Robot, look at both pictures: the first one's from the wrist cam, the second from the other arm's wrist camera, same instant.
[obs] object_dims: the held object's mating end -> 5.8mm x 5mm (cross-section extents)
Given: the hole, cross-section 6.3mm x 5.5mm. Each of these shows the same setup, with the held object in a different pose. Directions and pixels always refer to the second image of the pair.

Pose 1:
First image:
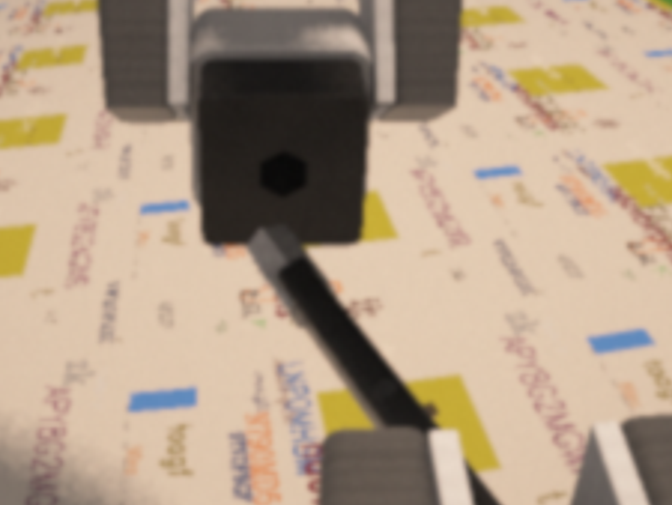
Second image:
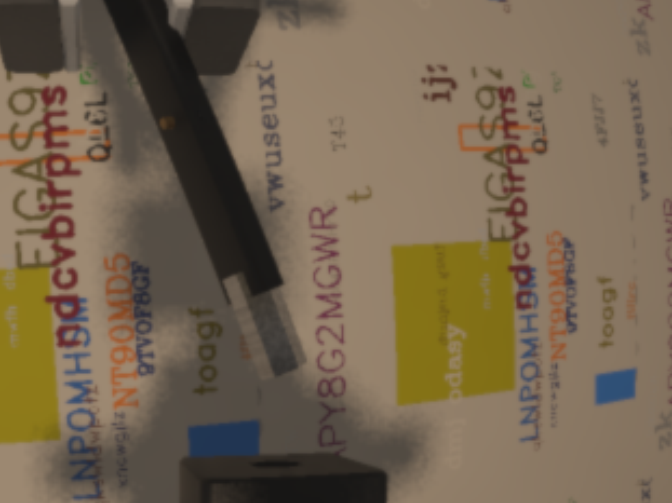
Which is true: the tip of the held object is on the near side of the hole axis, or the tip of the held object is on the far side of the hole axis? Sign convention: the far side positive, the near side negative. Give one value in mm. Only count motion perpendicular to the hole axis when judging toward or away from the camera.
3.4
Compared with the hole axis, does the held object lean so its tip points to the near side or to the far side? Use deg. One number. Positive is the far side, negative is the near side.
5
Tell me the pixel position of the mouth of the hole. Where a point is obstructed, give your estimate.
(275, 464)
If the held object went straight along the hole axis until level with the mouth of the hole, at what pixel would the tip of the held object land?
(284, 460)
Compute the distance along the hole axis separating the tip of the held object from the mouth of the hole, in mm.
10.1 mm

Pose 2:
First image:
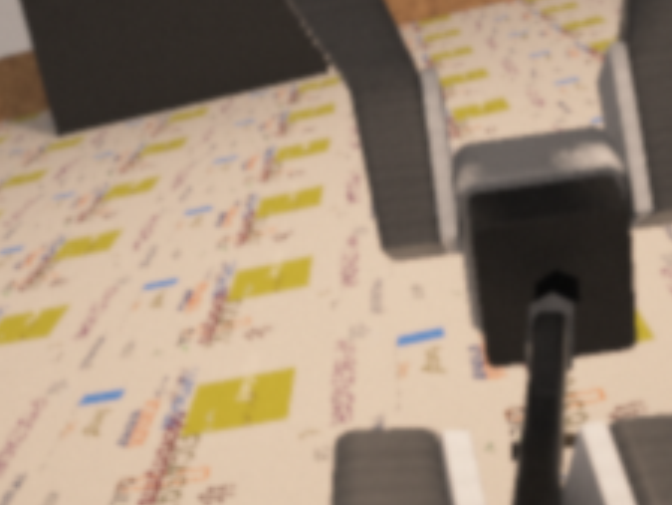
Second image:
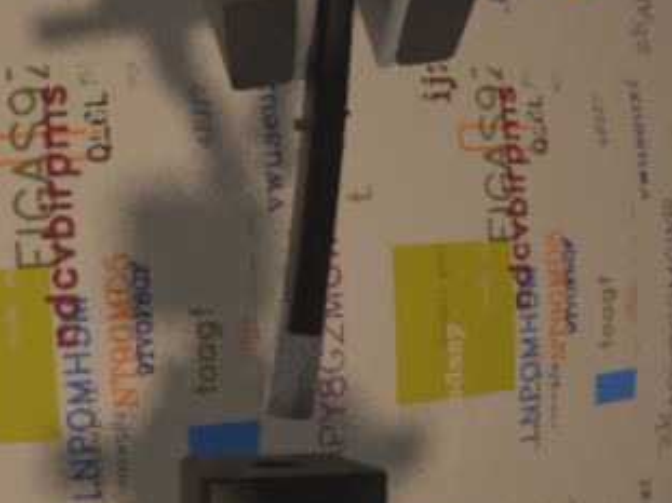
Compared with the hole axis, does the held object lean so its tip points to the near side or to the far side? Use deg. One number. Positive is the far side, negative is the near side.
8
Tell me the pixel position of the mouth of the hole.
(275, 464)
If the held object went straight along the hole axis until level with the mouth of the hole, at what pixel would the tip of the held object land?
(286, 463)
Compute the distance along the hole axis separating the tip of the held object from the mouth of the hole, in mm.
5.5 mm

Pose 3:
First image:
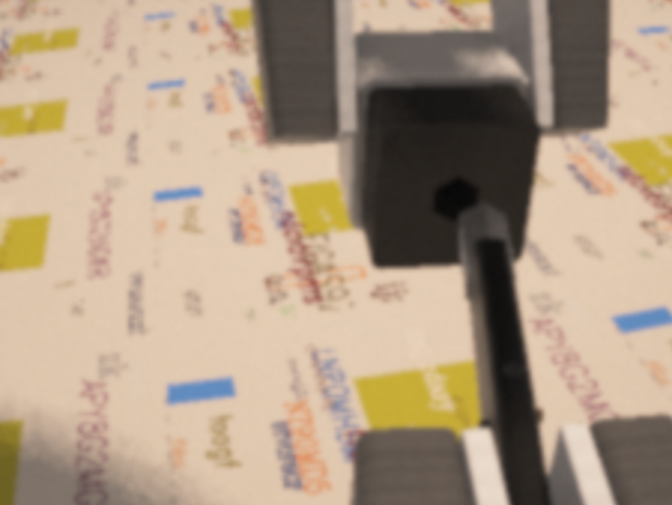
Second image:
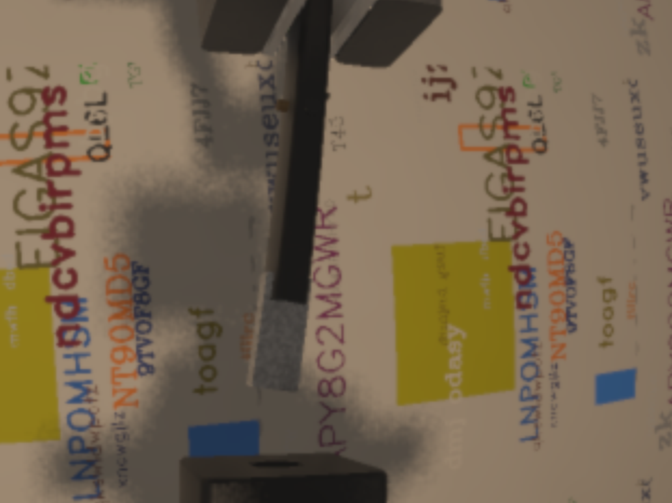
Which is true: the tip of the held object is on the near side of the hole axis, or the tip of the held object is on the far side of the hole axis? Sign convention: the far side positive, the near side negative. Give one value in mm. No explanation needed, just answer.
-2.1
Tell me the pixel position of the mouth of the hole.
(275, 464)
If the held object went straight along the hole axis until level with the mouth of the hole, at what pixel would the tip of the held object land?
(271, 466)
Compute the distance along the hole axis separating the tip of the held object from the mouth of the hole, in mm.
8.3 mm
